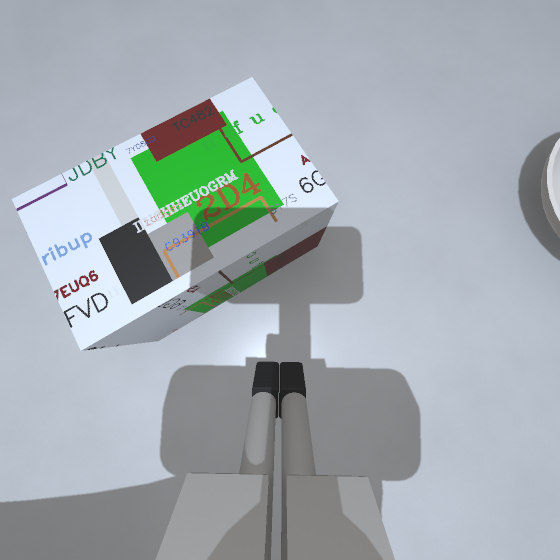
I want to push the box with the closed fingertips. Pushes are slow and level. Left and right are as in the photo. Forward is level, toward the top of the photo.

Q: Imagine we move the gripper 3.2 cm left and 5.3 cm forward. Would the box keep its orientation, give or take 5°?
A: Yes
